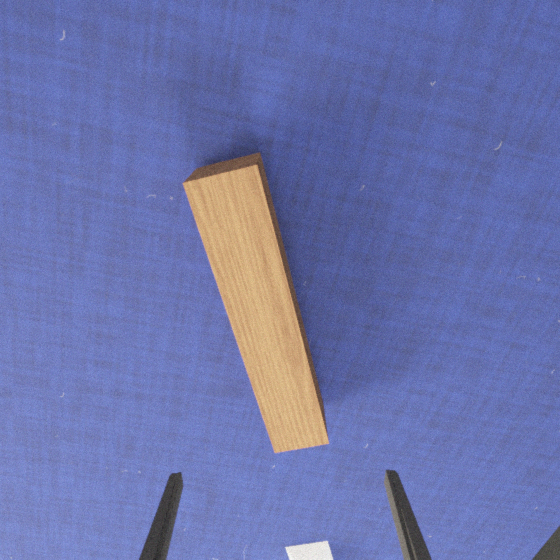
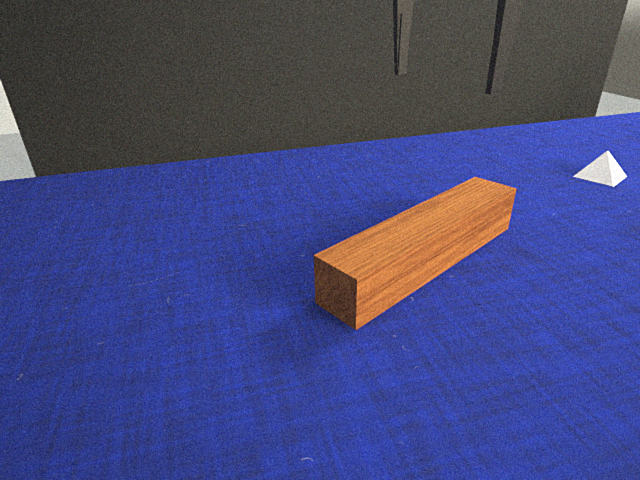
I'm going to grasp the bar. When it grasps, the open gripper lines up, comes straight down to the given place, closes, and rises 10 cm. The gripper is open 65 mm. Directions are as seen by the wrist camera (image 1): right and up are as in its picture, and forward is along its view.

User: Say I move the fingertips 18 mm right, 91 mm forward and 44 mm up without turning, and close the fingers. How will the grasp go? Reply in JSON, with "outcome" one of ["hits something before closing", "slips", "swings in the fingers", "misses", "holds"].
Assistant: {"outcome": "hits something before closing"}

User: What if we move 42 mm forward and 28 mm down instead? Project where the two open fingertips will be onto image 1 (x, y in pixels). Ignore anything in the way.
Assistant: [206, 497] and [359, 495]

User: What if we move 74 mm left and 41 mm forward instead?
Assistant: [30, 432] and [184, 430]

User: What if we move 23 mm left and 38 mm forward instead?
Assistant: [148, 434] and [305, 432]

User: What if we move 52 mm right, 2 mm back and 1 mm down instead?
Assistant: [343, 485] and [548, 483]
